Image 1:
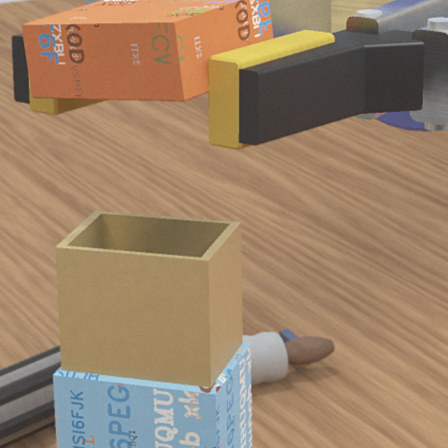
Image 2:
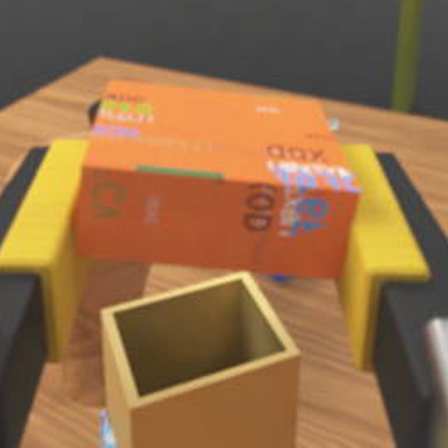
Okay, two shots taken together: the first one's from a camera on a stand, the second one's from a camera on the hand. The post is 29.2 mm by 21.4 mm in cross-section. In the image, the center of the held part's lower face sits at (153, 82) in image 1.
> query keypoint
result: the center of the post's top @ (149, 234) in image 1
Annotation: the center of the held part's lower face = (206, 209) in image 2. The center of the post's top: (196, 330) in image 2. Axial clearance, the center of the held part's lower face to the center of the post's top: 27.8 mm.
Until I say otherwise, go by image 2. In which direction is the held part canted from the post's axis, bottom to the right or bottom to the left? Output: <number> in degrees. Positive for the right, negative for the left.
-6.9
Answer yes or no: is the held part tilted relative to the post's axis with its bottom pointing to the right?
no
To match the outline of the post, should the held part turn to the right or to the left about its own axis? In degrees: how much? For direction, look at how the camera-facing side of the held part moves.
19.7° right
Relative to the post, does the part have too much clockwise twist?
Yes.
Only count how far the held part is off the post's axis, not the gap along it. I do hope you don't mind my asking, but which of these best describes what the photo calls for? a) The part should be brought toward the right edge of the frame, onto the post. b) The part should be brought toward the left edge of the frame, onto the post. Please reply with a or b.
b
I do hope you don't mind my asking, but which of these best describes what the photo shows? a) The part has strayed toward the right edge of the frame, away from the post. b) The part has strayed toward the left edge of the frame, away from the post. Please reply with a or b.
a
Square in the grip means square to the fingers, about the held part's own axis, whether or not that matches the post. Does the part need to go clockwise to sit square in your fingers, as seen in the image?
Yes
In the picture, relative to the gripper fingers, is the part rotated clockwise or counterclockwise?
It's rotated counterclockwise.
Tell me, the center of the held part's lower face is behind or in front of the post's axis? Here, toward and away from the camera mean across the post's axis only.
in front
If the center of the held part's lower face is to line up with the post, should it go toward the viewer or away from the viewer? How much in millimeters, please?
4.9 mm away
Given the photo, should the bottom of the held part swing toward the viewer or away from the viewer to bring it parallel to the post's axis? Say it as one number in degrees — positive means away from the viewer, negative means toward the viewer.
0.5
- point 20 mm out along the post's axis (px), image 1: (145, 131)
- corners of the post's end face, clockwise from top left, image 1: (55, 247), (95, 210), (241, 222), (208, 260)
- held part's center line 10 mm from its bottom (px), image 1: (146, 28)
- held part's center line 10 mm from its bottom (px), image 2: (214, 151)
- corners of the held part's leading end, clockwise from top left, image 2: (103, 153), (304, 173), (341, 282), (74, 258)
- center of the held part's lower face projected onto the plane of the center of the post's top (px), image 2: (207, 353)
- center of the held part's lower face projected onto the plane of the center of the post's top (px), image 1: (157, 225)
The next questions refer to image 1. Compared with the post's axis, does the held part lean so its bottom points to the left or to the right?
right
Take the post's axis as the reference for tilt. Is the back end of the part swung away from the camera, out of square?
Yes
